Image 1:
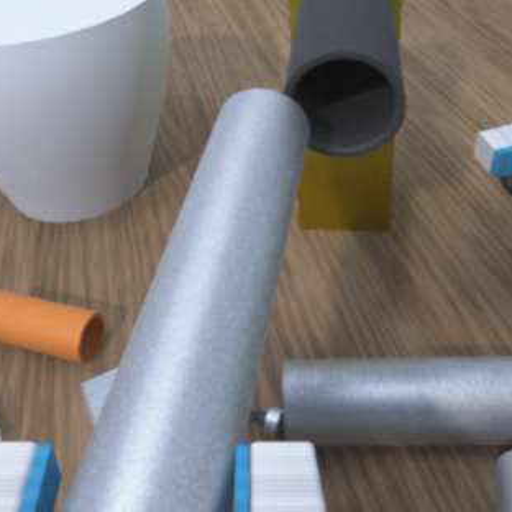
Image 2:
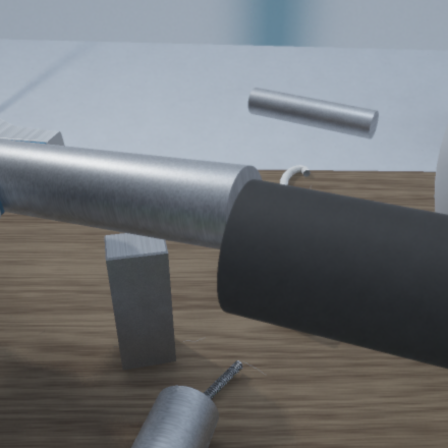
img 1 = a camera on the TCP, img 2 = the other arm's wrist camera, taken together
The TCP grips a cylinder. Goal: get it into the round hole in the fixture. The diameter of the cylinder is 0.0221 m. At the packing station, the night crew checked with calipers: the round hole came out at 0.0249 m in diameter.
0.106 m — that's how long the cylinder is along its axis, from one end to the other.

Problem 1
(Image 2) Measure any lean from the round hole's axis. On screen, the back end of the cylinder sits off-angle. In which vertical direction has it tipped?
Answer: Down
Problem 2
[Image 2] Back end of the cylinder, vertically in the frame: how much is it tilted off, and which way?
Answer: 3°, down
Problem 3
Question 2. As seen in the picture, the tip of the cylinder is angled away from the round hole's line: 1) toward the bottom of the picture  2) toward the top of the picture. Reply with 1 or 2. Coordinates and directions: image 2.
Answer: 2
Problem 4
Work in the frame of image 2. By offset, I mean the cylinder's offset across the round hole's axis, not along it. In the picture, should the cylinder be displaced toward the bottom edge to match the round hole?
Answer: Yes
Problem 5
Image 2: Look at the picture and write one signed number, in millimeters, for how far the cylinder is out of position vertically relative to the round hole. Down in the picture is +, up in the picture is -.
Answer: -8.6 mm
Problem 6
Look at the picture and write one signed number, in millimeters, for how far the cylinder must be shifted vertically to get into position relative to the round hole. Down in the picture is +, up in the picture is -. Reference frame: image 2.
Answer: +8.6 mm
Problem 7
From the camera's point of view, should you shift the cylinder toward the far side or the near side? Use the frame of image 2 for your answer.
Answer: The near side
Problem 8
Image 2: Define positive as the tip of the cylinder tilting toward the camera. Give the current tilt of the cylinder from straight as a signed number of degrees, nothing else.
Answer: 8
